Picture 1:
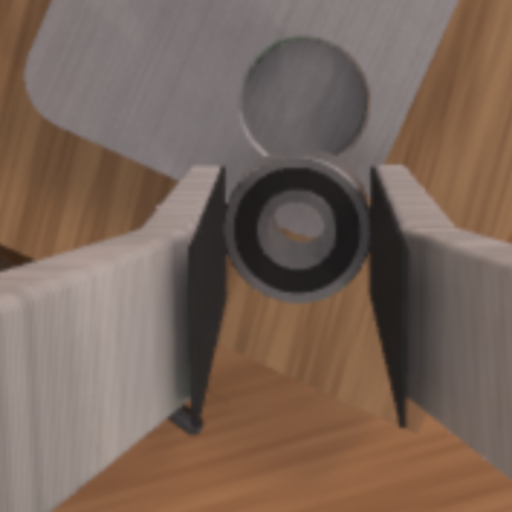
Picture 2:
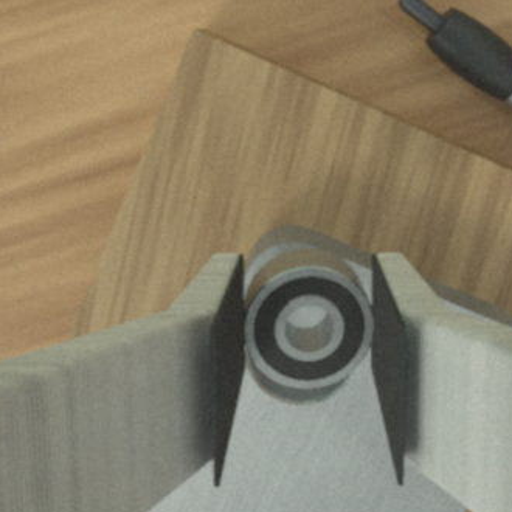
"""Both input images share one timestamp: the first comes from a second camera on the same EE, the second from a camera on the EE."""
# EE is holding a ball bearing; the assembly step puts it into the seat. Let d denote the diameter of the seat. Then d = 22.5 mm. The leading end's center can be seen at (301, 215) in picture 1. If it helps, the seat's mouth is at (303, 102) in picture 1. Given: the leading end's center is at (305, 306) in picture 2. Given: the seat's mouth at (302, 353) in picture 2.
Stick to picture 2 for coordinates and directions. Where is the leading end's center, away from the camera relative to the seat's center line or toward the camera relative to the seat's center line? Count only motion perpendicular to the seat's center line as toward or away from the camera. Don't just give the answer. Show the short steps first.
Leading end at (305, 306), seat at (302, 353)
Gap along the axis ≈ 14.9 mm
Pushed straight in, it lands at (302, 276)
Its miss has a component of 76.8 px toward the camera
Scale that way ≈ 4.57 px/mm
Offset = 76.8 / 4.57 = 16.8 mm
Answer: Toward
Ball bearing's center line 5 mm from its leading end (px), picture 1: (298, 223)
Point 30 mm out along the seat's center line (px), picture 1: (296, 118)
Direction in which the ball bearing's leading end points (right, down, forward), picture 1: [0.08, -0.04, 1.00]
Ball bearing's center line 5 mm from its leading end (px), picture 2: (307, 318)
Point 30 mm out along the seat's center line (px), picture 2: (309, 441)
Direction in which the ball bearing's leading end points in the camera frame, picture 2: [-0.09, -0.20, 0.98]
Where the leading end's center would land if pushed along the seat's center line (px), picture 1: (304, 197)

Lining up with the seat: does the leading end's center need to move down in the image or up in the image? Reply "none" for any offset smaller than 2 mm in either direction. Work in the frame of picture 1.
Up

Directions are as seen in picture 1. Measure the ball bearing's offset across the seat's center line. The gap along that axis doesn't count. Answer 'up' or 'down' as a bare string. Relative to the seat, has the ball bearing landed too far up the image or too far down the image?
down
